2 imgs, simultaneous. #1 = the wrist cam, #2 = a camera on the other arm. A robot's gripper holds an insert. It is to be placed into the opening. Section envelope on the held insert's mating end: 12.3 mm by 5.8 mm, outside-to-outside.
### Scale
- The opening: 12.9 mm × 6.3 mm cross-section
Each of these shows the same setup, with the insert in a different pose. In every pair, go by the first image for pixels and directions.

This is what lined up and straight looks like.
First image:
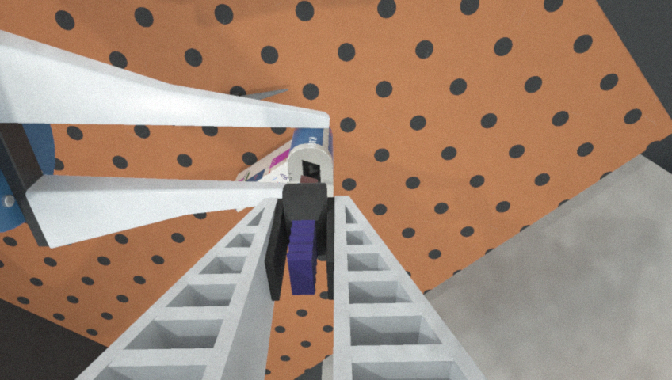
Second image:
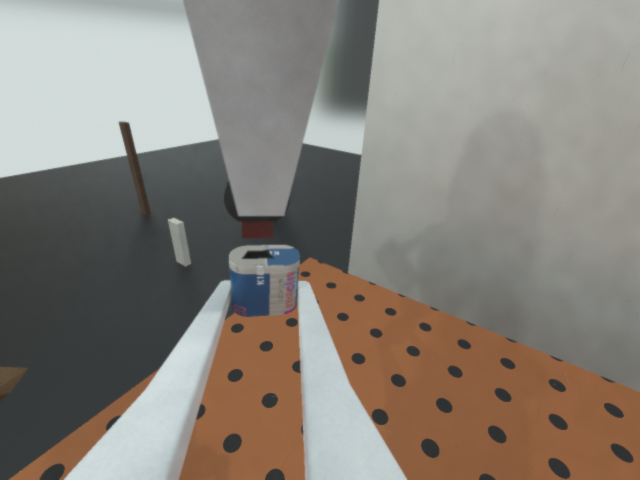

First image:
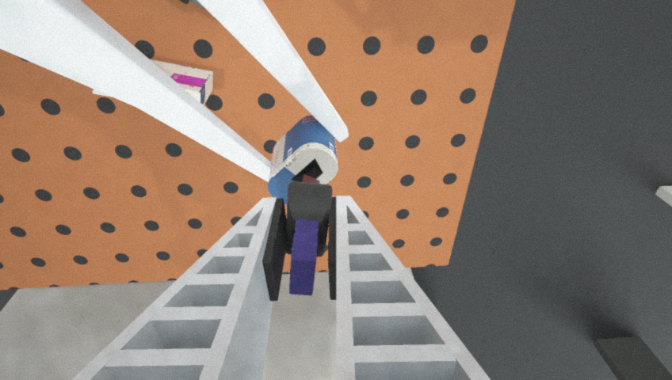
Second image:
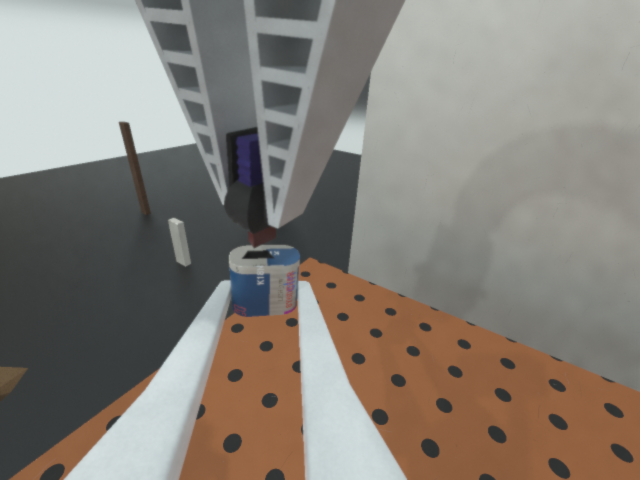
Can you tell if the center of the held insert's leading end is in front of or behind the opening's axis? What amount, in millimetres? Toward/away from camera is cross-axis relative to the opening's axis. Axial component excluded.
Behind, 2.2 mm
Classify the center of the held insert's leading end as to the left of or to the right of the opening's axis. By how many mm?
Right, 0.8 mm
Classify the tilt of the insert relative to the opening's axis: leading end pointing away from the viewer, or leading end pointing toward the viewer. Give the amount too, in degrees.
Away, 3°
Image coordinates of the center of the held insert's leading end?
(310, 188)
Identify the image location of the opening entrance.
(308, 174)
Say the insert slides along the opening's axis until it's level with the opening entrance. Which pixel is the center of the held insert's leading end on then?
(310, 179)
